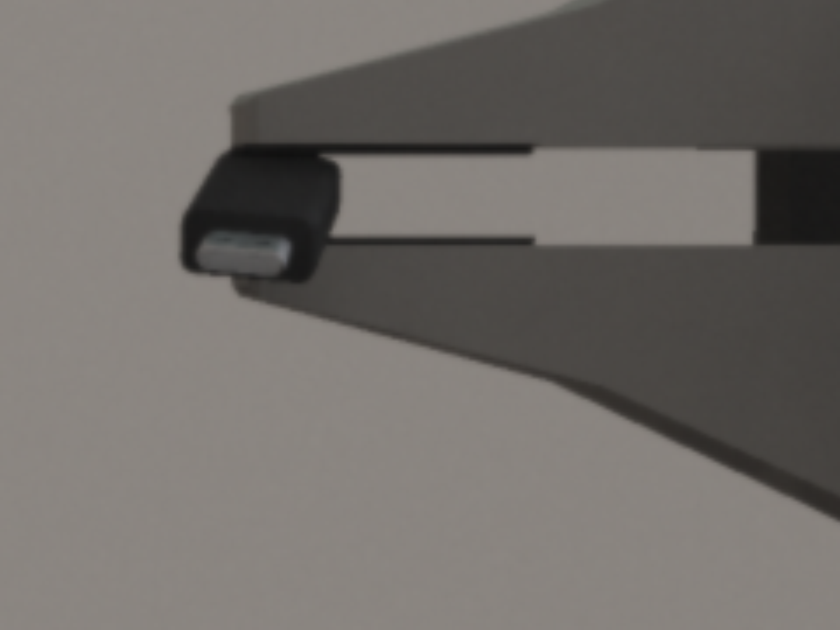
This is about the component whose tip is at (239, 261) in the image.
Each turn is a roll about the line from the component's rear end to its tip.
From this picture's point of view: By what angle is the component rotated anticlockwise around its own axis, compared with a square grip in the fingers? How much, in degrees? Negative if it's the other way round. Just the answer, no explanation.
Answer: -5

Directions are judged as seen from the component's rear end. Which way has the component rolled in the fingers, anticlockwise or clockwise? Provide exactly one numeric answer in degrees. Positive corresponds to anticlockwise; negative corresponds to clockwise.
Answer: 5
